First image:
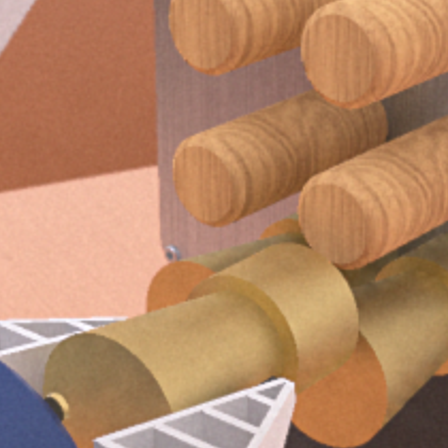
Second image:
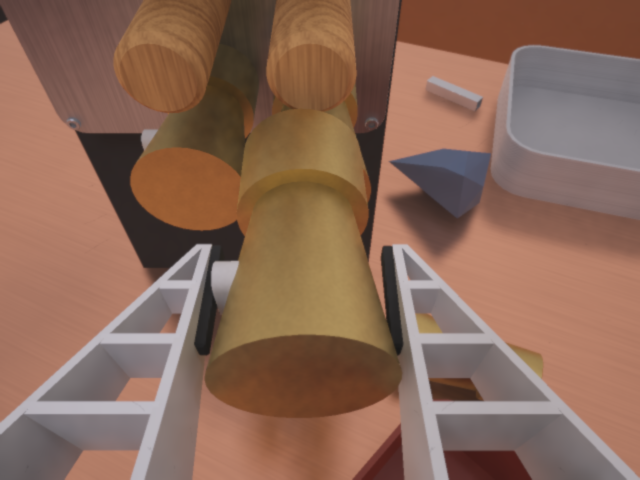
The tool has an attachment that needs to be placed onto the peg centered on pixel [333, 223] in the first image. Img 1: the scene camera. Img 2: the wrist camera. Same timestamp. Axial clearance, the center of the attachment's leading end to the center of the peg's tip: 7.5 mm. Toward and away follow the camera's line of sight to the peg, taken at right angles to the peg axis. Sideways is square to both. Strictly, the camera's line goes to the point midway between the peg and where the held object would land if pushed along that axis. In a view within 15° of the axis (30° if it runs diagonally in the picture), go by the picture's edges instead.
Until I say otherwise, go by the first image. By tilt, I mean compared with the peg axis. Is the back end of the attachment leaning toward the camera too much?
Yes
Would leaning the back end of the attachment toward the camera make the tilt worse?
Yes
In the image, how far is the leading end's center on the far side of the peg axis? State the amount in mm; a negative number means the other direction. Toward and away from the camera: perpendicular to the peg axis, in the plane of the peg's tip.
13.3
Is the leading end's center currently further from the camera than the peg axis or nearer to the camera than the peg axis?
further
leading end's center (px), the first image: [300, 309]
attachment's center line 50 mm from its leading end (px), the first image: [151, 394]
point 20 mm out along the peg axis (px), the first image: [275, 252]
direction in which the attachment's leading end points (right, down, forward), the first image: [0.64, -0.33, 0.70]
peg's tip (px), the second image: [311, 79]
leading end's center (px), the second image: [302, 157]
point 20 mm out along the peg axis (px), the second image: [309, 129]
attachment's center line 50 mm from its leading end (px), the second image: [303, 322]
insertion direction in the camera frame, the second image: [0.00, -0.77, 0.64]
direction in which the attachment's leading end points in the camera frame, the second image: [-0.03, -0.76, 0.65]
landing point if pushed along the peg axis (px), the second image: [303, 140]
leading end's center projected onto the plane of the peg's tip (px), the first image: [321, 297]
